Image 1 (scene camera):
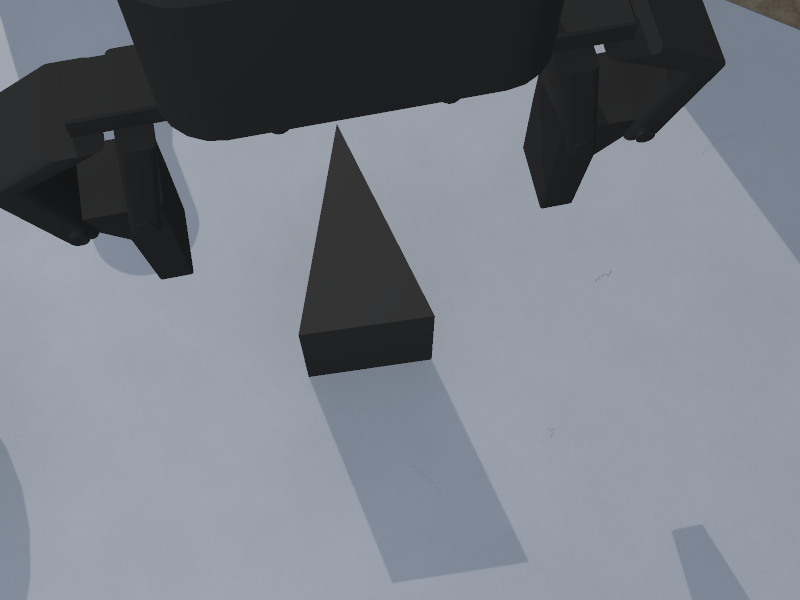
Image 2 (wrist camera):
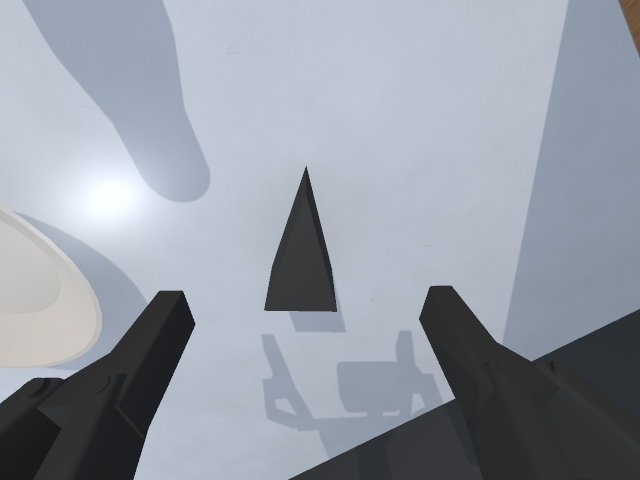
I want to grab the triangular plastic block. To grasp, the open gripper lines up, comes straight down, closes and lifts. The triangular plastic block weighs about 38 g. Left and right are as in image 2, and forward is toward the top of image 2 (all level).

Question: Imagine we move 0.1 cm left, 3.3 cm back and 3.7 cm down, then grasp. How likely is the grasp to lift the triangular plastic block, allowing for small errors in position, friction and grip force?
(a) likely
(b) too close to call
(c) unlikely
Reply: b

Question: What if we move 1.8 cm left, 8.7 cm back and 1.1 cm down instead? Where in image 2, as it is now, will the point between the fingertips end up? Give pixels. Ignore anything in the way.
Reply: [283, 392]

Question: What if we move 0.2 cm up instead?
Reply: [309, 309]

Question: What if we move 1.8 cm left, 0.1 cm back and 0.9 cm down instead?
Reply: [267, 293]

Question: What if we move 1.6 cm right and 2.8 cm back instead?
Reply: [346, 348]

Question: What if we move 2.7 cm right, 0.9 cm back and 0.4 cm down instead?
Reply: [373, 311]

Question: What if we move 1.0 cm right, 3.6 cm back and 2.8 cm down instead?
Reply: [328, 312]
